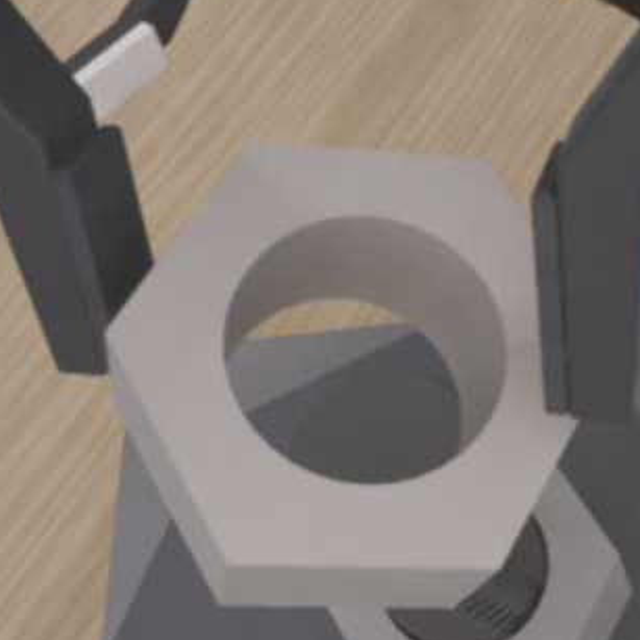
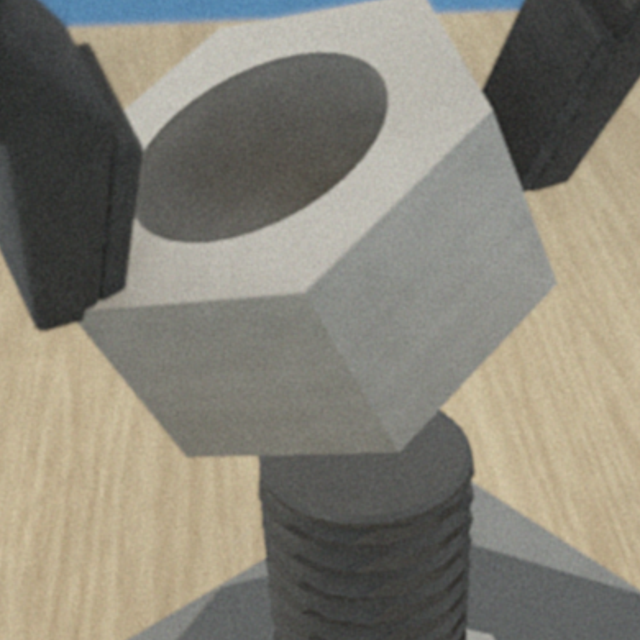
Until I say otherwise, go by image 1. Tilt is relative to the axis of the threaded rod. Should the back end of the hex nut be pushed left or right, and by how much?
Left, 23°
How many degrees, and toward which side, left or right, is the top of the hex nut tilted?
23 degrees, right
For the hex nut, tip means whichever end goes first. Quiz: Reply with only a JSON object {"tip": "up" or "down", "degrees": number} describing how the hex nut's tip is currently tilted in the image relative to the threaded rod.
{"tip": "up", "degrees": 5}
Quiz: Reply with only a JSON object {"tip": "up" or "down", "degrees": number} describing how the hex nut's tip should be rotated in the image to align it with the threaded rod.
{"tip": "down", "degrees": 5}
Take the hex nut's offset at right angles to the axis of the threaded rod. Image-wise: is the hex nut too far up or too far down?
Too far down
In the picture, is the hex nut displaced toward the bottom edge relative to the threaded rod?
Yes
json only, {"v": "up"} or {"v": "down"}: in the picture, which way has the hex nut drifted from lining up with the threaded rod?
{"v": "down"}
